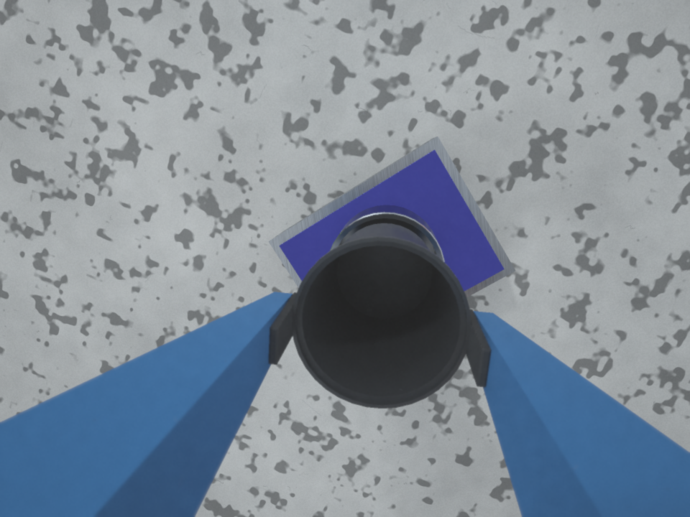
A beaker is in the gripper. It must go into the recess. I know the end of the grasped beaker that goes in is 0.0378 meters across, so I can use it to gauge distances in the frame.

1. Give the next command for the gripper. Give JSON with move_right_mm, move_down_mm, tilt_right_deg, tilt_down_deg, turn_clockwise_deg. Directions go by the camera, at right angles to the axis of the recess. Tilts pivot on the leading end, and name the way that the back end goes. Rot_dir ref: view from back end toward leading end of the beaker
{"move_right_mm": 0.3, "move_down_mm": 1.0, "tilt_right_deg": 0, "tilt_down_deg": 1, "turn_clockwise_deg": 0}

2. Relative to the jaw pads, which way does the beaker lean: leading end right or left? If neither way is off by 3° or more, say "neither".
neither
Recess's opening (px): (385, 271)
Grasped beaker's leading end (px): (384, 272)
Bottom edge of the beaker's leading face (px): (383, 320)
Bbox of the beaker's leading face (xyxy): [335, 223, 434, 319]
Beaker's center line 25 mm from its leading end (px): (382, 289)
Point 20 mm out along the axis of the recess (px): (384, 284)
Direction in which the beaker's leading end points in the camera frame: [0.09, -0.19, 0.98]
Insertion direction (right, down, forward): [0.10, -0.21, 0.97]
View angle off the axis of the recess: 13°
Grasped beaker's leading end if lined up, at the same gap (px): (384, 275)
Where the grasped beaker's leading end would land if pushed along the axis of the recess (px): (384, 268)
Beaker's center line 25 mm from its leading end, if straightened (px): (382, 290)
